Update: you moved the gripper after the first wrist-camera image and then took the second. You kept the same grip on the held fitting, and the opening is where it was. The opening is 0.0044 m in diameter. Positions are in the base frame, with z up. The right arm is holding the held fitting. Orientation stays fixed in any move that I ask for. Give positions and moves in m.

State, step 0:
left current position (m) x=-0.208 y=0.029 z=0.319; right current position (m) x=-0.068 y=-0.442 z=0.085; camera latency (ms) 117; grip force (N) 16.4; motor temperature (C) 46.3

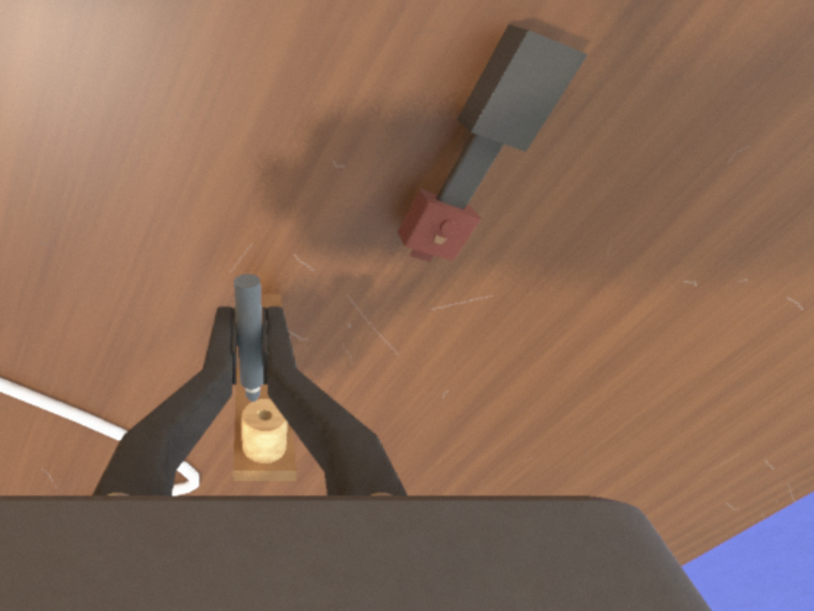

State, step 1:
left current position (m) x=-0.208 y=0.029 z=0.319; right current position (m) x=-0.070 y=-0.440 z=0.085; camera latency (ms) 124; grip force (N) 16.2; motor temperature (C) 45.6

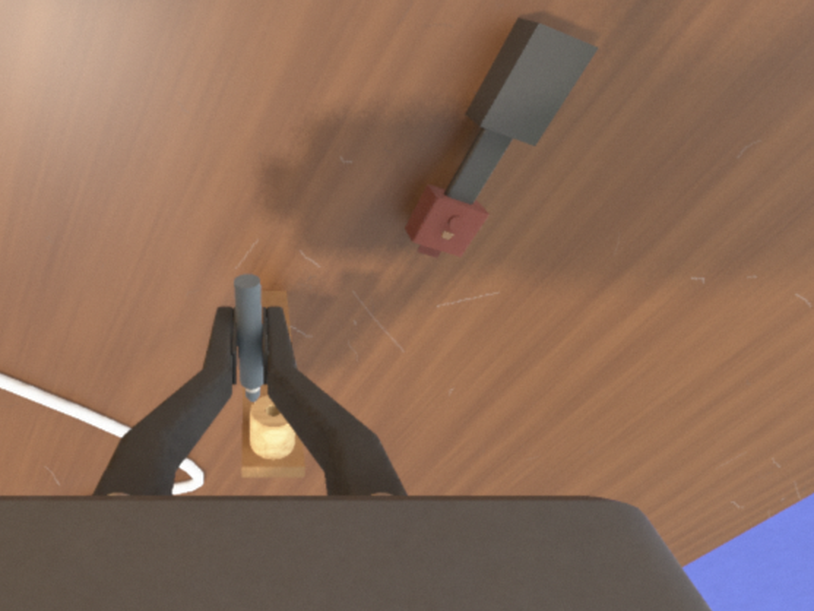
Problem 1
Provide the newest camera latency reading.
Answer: 124 ms
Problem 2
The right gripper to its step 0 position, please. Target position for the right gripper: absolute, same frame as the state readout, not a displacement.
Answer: x=-0.068 y=-0.442 z=0.085
